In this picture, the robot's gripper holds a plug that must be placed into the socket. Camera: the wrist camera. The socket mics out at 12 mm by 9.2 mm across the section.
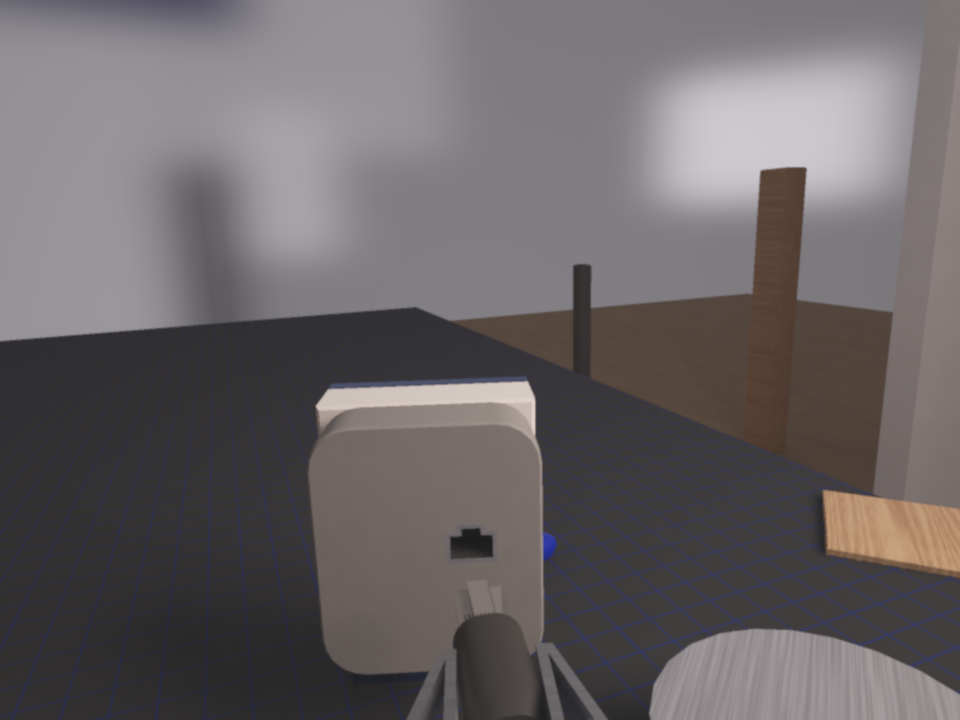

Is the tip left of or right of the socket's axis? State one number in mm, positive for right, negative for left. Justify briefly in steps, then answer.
Tip at (477, 599), socket at (471, 547)
Gap along the axis ≈ 24.0 mm
Pushed straight in, it lands at (474, 550)
Its miss has a component of 3.2 px right
Scale that way ≈ 3.56 px/mm
Offset = 3.2 / 3.56 = 0.9 mm
=> 0.9
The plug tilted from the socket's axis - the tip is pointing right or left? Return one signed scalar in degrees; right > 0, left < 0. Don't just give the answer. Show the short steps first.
Tip at (477, 599)
30 mm back along its center line: (499, 686)
If it were straight, that would be at (483, 687)
The difference has a component of 16.2 px right
At about 5.02 px/mm, that's 16.2 / 5.02 = 3.2 mm
Its rear end leans asin(3.2 / 30) = 6° that way, so its tip points left
=> -6
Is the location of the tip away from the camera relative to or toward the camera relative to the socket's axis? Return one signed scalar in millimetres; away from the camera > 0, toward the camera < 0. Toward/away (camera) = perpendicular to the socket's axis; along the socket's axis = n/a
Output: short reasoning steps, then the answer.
Tip at (477, 599), socket at (471, 547)
Gap along the axis ≈ 24.0 mm
Pushed straight in, it lands at (474, 550)
Its miss has a component of 3.4 px away from the camera
Scale that way ≈ 3.25 px/mm
Offset = 3.4 / 3.25 = 1.0 mm
=> 1.0
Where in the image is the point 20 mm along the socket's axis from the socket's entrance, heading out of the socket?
(473, 587)
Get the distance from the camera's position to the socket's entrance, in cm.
18.7 cm
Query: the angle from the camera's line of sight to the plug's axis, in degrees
34
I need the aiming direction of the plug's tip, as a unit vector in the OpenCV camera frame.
[-0.14, -0.22, 0.97]
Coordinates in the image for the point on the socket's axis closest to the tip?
(474, 596)
